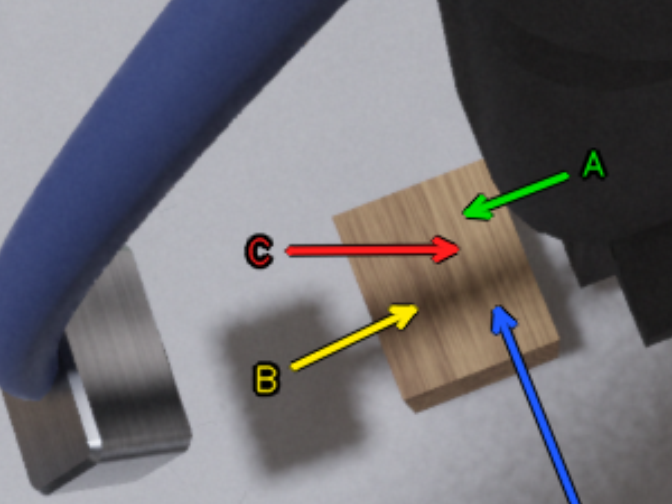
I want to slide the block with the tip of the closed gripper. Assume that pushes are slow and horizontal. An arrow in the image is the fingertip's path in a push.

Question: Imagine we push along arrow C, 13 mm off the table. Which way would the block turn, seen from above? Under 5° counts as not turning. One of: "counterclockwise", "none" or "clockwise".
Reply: clockwise
